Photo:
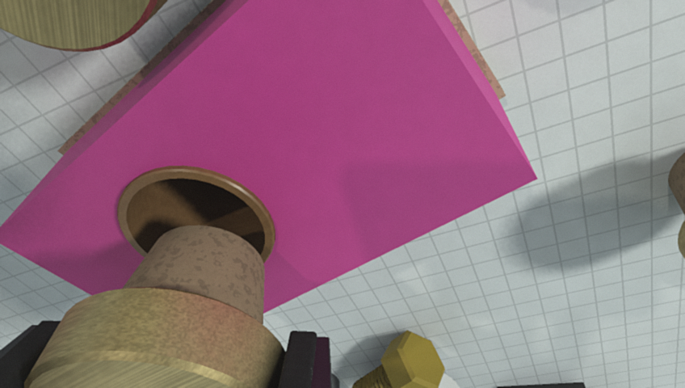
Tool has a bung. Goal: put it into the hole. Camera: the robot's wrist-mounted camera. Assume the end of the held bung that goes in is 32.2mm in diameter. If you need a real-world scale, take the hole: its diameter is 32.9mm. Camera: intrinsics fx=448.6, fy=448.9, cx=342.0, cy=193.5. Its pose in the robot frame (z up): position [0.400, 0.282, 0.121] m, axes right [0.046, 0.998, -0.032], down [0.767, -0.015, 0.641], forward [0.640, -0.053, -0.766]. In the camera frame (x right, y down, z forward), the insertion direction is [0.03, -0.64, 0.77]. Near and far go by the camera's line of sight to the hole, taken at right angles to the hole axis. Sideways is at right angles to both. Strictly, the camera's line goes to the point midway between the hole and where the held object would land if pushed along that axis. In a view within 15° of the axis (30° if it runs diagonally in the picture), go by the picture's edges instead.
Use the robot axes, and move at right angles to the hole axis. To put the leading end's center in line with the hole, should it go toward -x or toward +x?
-x
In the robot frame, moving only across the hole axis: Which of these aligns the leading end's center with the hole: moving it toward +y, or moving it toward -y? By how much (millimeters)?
-y, 2.4 mm
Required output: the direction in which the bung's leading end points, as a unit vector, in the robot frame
[0.00, 0.00, -1.00]
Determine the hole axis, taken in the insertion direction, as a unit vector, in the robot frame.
[0.00, 0.00, -1.00]
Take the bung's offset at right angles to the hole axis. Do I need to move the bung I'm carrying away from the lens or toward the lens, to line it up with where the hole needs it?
I need to move it toward the lens.
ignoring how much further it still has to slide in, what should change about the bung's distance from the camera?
make it closer
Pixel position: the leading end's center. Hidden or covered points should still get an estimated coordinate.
(209, 265)
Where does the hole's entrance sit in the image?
(196, 232)
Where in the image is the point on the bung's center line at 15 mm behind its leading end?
(191, 317)
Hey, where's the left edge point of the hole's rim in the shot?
(126, 209)
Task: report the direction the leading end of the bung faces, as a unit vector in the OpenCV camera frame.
[0.03, -0.64, 0.77]
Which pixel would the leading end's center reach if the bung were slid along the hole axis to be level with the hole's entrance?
(213, 252)
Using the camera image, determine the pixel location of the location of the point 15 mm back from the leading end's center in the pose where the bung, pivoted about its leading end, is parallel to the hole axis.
(191, 317)
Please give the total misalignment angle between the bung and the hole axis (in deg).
0°
